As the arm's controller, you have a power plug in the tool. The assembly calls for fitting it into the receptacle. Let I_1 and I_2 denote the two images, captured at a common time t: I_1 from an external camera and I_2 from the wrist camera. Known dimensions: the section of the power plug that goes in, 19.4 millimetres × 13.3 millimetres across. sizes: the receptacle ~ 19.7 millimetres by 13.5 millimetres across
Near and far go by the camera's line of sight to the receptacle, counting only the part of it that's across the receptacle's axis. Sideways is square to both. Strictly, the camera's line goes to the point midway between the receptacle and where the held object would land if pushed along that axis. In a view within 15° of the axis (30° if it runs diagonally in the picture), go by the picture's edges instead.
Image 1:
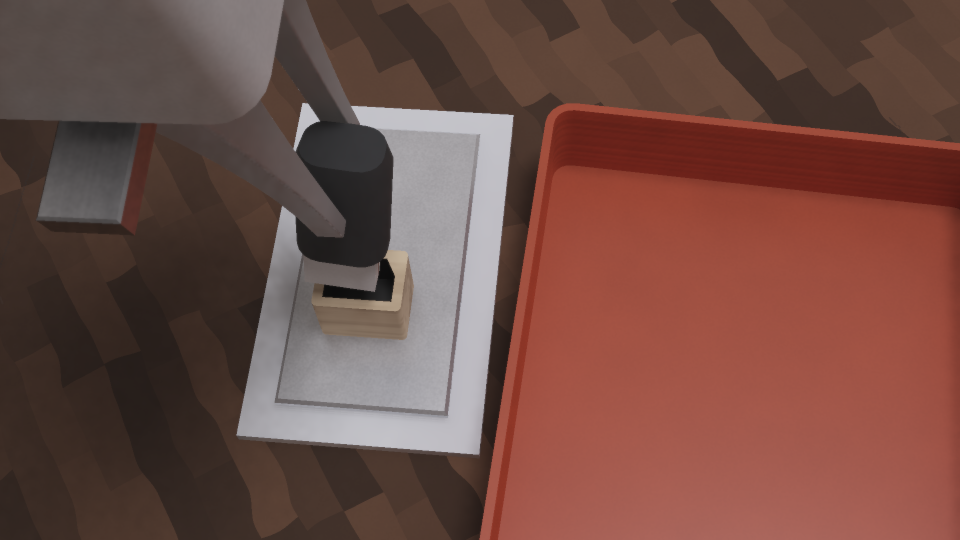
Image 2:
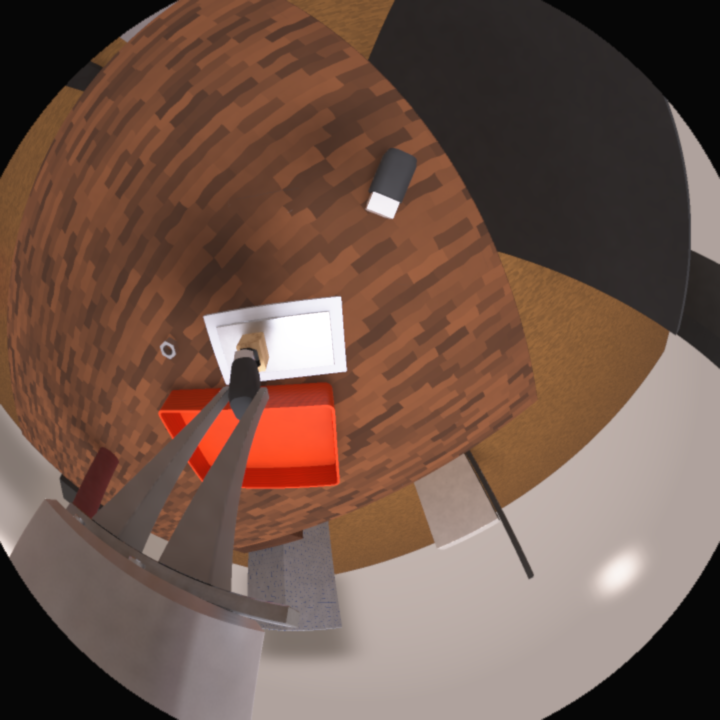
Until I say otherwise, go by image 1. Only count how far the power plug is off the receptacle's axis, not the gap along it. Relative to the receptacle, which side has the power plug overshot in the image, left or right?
Left
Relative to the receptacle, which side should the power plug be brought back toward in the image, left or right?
Right
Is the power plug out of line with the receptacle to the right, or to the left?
left
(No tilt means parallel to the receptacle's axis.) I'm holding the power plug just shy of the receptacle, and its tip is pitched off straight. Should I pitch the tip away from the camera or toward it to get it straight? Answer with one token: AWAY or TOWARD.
AWAY
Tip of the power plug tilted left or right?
Left
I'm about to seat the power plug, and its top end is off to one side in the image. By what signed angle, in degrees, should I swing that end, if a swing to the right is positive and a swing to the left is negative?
-9°
